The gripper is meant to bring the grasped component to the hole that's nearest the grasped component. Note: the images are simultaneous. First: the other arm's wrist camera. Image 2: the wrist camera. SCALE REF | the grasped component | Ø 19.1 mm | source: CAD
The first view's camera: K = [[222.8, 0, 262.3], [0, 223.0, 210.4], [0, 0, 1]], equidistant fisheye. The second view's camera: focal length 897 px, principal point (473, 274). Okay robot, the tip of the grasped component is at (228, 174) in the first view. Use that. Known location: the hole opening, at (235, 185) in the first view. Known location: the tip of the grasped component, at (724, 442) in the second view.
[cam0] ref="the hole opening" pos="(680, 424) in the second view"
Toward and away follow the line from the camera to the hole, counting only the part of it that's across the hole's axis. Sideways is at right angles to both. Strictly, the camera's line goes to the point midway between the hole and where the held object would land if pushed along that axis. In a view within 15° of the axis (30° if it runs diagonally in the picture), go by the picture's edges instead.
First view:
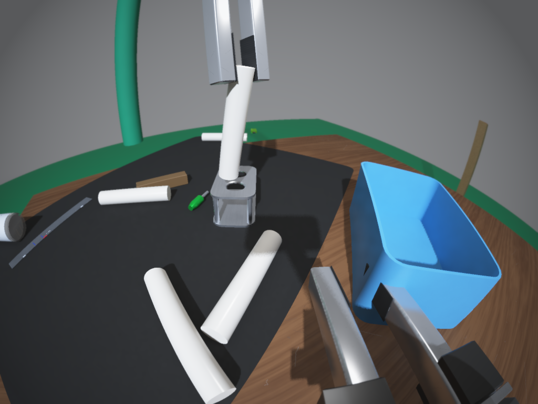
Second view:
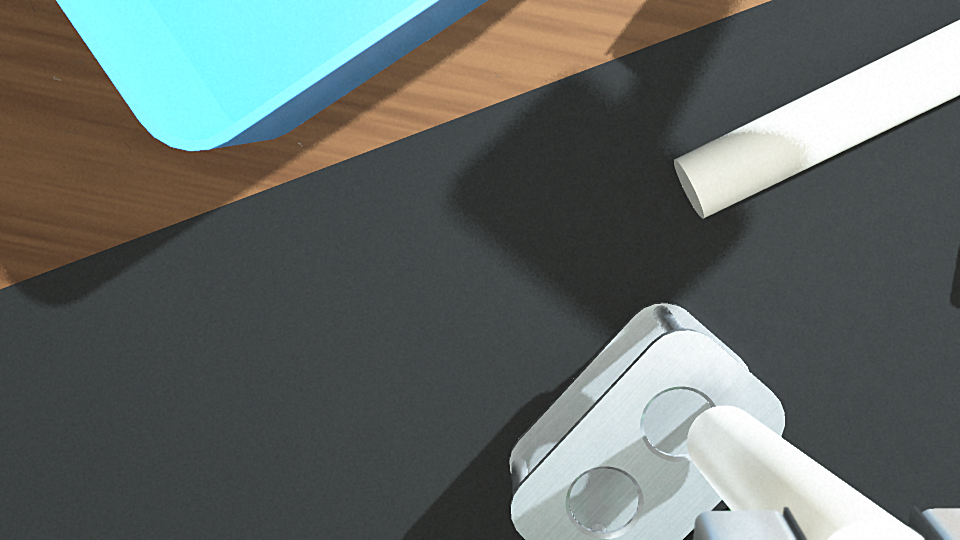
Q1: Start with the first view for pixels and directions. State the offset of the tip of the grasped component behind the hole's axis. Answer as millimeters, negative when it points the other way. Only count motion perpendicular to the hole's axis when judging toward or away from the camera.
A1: -5.2

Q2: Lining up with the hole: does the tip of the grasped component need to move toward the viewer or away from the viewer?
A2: Away

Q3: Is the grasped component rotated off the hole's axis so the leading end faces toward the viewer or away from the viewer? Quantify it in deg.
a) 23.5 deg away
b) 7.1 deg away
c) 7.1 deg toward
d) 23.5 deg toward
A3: b

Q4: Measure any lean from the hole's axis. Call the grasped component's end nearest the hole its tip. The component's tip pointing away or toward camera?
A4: away

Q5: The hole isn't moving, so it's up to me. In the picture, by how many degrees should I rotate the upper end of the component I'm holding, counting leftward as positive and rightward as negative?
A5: 7.1°

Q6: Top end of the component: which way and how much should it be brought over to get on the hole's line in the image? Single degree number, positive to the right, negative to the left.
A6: -7.1°

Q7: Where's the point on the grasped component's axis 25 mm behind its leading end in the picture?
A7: (230, 151)

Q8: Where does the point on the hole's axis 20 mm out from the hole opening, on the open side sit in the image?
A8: (234, 167)

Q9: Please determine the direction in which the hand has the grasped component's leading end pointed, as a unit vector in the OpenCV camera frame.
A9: [-0.18, 0.75, 0.63]

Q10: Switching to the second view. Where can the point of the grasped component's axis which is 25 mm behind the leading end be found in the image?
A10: (747, 464)

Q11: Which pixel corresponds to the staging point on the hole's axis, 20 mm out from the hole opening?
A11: (695, 452)

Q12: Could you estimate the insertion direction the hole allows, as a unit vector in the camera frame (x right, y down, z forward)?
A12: [0.03, -0.19, 0.98]

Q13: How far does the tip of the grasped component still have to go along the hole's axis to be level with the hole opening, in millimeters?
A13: 15.0 mm

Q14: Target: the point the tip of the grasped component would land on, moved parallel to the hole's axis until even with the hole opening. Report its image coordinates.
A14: (710, 422)

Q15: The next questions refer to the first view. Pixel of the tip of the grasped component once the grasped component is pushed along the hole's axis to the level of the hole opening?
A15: (228, 188)
